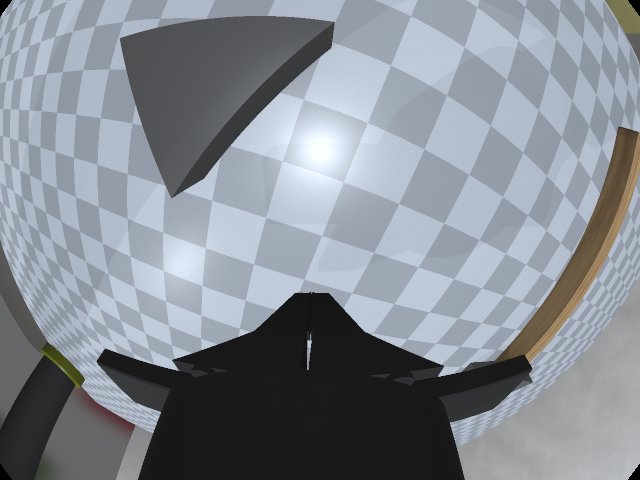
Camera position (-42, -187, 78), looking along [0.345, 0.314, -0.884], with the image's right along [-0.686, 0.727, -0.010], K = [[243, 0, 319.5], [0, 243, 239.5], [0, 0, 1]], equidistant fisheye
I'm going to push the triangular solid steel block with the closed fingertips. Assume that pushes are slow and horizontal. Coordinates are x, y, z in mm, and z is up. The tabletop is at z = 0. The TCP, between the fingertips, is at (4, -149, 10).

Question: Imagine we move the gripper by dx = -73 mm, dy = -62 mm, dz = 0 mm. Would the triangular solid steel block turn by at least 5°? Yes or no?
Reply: Yes

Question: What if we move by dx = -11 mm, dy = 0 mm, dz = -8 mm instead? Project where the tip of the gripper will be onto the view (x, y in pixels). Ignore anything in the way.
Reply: (333, 265)

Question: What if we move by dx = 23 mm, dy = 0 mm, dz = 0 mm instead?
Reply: (275, 325)

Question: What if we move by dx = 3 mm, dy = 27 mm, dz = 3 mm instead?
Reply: (354, 337)
